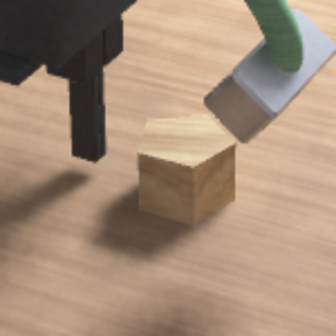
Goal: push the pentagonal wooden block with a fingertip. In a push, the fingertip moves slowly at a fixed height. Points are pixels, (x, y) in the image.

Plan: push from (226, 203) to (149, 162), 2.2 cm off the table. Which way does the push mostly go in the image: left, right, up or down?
left

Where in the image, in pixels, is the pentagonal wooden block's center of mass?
(184, 167)

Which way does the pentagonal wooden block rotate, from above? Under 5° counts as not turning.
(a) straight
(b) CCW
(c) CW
c
